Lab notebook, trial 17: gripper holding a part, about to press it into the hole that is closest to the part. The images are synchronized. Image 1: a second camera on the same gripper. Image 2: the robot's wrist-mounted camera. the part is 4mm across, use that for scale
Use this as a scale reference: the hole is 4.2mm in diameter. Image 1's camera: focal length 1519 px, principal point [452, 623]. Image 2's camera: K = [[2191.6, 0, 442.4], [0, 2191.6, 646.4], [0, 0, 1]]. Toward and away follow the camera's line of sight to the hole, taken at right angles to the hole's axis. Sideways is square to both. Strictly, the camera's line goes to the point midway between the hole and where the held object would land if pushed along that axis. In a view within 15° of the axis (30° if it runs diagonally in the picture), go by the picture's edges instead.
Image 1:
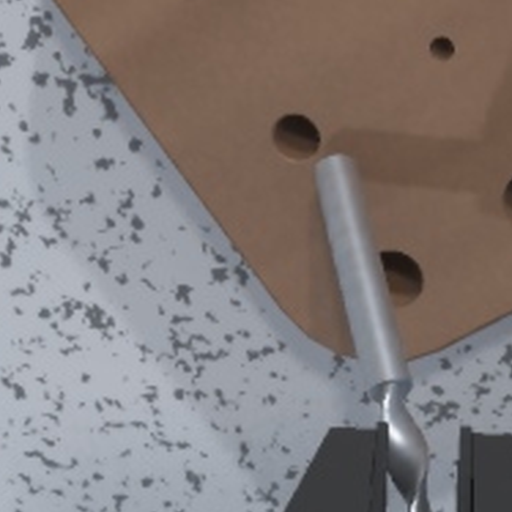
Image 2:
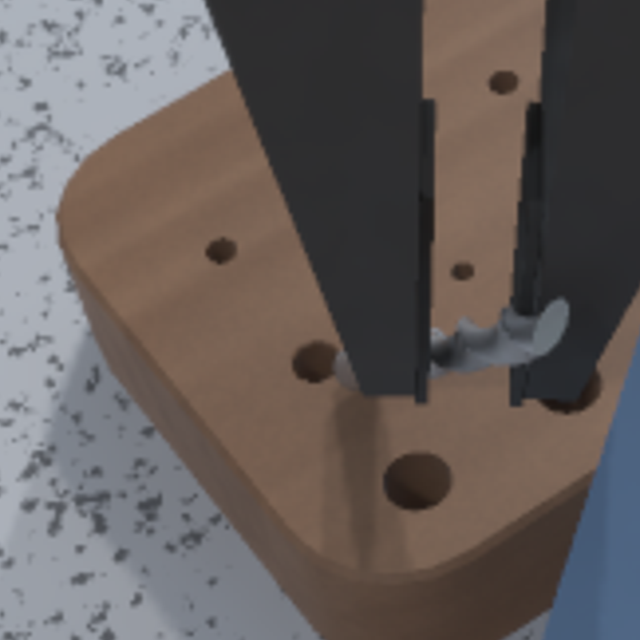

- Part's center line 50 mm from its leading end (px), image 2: [542, 328]
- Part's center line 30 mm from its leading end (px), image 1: [409, 466]
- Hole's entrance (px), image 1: [296, 138]
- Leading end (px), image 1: [333, 165]
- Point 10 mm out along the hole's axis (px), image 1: [272, 183]
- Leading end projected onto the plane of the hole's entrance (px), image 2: [357, 375]
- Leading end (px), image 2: [355, 368]
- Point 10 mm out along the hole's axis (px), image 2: [298, 290]
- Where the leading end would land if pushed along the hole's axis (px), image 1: [336, 160]
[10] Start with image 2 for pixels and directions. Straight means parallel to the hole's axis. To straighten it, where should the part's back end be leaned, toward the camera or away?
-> It should be leaned away from the camera.
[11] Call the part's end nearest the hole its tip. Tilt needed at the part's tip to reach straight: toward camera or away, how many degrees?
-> Toward, 36.8°
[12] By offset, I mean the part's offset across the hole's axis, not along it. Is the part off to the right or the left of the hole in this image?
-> The right
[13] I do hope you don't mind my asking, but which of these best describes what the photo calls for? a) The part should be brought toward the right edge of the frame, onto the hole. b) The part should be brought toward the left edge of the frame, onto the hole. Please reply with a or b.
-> b
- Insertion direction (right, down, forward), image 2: [0.09, 0.48, 0.87]
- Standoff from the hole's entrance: 1 mm
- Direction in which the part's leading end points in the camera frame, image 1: [-0.23, -0.93, 0.30]
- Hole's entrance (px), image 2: [316, 361]
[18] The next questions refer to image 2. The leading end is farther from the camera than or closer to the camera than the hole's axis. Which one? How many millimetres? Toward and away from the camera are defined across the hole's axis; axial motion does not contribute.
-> Closer, 2 mm
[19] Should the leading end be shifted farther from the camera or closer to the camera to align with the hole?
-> Farther
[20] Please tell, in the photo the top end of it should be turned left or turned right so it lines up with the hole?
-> left
